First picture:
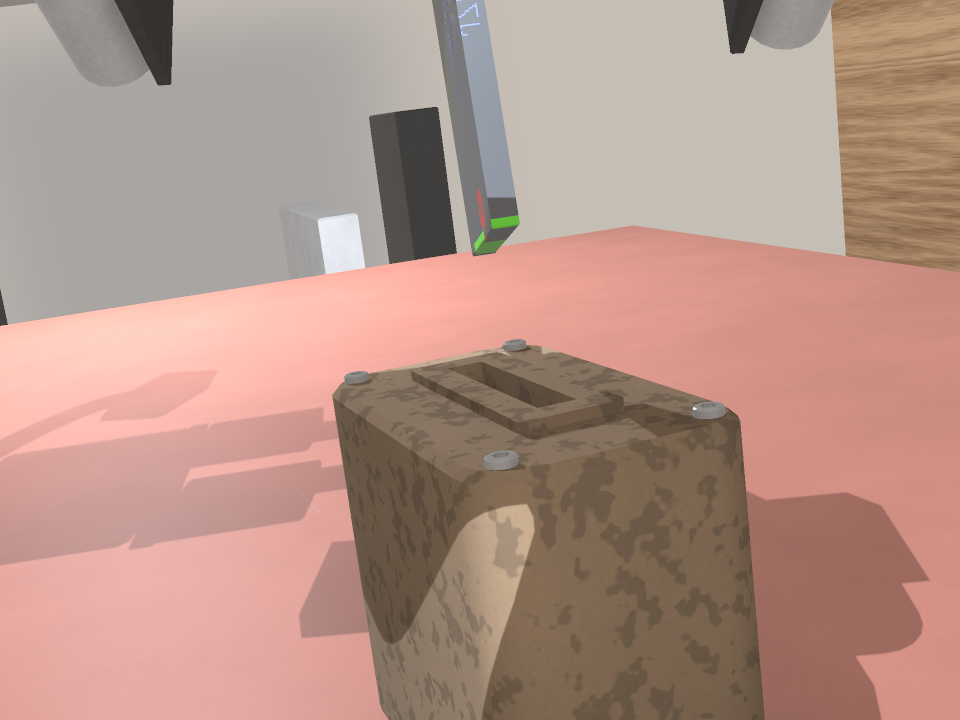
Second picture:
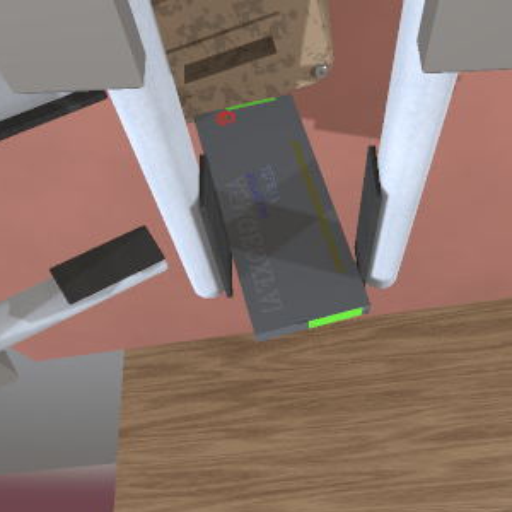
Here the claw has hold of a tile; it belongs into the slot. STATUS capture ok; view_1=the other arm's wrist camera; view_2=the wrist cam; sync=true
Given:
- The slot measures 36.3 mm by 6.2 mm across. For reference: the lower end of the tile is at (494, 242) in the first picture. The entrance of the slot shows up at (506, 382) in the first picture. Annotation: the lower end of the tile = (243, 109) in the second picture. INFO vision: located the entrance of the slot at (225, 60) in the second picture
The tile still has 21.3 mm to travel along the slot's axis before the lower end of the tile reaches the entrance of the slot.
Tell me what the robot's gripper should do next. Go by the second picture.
Tilt the tile's tail end 13° to the left and 2° further from the camera, pivoting on its tip. Turn it 15° anticlockwise, as seen from its tail end. Move the tile 6 mm to the left. Then push it straight in.
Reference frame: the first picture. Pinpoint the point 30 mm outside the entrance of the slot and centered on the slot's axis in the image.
(483, 189)
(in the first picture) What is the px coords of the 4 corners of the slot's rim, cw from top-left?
(447, 368), (481, 361), (576, 399), (537, 408)
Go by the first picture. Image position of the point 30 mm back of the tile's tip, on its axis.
(464, 53)
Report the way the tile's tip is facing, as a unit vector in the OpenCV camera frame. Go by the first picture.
[0.16, 0.99, -0.01]
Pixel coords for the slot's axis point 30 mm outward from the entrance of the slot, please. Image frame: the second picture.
(226, 126)
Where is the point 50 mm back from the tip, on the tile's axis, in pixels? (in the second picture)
(281, 225)
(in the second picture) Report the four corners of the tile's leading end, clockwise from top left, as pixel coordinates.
(192, 114), (291, 93), (291, 104), (195, 125)
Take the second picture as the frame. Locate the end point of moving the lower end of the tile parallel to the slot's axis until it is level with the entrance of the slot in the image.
(242, 63)
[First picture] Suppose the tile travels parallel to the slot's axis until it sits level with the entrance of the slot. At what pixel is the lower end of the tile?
(510, 374)
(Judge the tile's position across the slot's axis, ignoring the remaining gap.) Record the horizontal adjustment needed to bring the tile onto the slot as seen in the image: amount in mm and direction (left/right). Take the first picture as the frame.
1 mm left
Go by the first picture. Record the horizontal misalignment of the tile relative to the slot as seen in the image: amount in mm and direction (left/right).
1 mm right
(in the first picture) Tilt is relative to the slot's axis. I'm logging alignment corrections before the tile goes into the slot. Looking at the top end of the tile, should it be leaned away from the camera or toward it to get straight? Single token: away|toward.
toward
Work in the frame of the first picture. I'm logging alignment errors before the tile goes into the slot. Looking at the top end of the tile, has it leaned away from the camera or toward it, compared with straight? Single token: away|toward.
away
